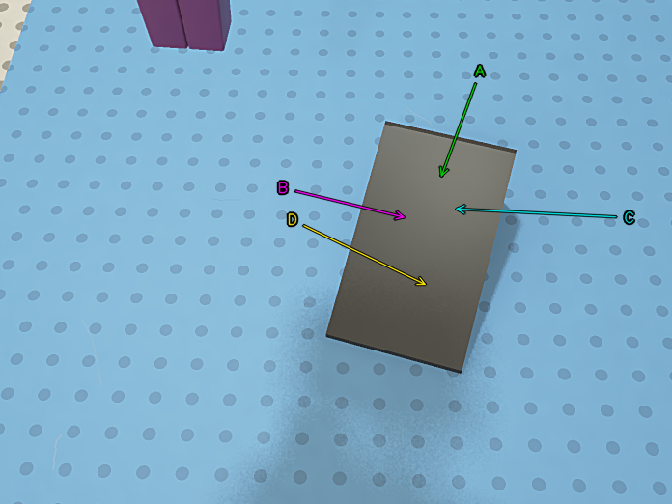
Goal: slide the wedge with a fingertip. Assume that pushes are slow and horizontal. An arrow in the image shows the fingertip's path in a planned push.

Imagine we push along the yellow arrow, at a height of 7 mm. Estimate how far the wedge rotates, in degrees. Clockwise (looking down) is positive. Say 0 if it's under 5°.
-44
